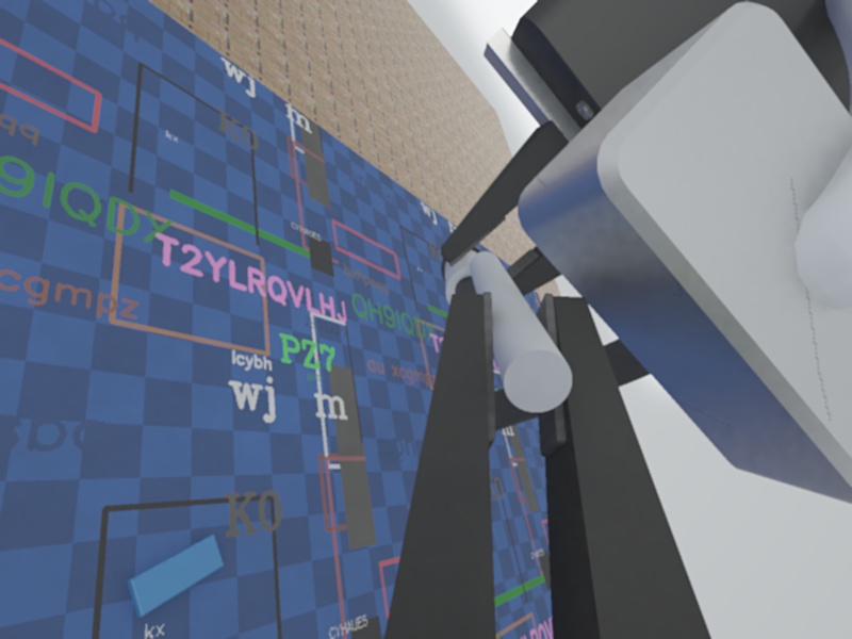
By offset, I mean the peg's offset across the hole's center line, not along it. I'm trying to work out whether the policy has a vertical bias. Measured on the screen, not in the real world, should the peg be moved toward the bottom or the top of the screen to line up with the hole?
Bottom

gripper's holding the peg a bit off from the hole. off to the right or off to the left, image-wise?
to the right

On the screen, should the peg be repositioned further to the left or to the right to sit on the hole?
It should be repositioned further to the left.
